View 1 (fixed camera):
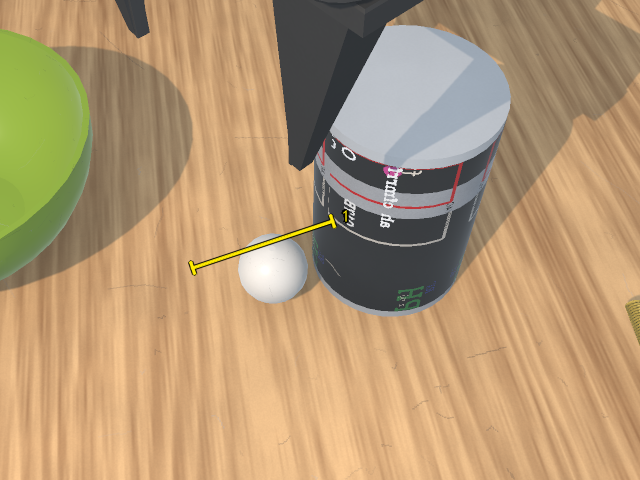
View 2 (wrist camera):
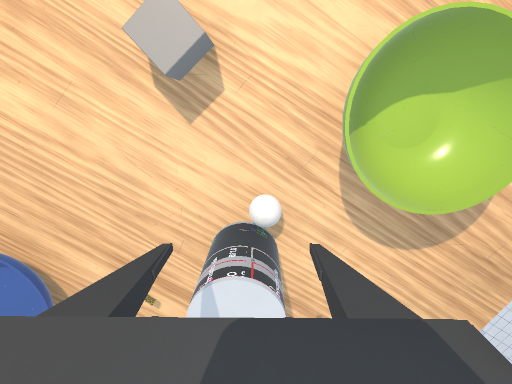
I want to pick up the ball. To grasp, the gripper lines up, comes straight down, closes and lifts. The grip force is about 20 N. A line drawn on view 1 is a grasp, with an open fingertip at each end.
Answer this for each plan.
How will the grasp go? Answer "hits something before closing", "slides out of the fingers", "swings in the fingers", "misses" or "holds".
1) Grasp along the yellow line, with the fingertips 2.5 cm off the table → hits something before closing
